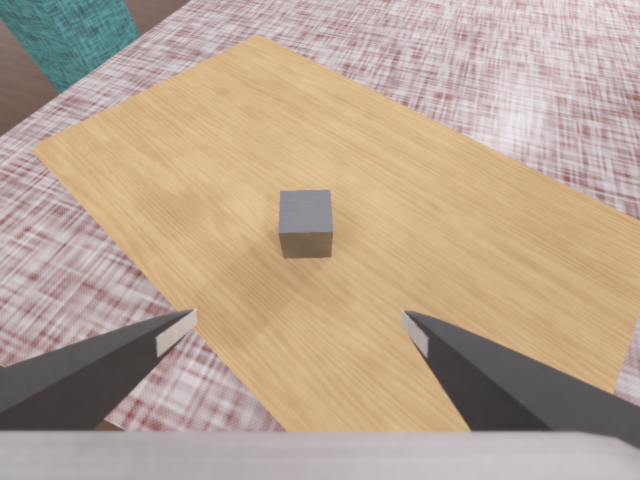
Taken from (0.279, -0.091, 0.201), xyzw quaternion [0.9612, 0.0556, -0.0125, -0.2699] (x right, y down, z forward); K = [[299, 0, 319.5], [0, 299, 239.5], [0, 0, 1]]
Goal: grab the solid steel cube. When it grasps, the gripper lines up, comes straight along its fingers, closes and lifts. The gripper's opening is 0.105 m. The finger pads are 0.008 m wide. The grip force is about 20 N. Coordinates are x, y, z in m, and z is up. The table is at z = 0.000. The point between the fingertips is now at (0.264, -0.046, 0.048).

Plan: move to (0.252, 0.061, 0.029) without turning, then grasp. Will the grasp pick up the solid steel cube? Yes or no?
No

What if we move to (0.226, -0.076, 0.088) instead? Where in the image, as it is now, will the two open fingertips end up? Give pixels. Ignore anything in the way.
(26, 354) and (320, 355)

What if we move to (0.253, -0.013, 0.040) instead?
(201, 264) and (377, 265)

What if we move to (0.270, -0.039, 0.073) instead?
(195, 286) and (426, 287)
